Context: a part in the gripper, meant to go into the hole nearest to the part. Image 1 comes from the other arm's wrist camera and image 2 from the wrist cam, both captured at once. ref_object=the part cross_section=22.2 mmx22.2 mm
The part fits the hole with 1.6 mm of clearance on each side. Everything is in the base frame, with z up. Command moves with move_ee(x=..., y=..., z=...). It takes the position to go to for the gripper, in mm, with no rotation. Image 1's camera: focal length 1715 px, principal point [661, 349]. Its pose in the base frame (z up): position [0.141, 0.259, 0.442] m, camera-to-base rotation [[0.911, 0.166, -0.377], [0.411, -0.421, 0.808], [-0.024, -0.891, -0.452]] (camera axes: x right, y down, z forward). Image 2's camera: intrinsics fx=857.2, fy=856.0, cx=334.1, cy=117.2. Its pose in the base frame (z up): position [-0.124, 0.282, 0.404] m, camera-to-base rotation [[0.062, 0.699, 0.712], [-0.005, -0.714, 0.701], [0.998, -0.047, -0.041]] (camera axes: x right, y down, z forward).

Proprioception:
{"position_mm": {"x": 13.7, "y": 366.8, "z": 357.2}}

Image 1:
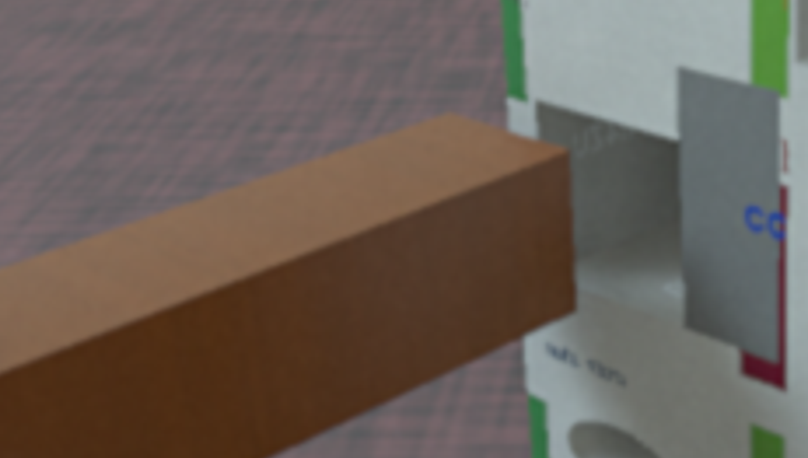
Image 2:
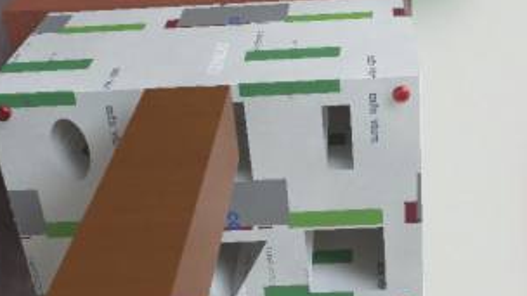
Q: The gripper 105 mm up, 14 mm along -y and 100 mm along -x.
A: move_ee(x=-86.3, y=352.8, z=462.2)
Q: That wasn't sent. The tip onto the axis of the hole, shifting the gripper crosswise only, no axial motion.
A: move_ee(x=23.5, y=363.7, z=357.4)
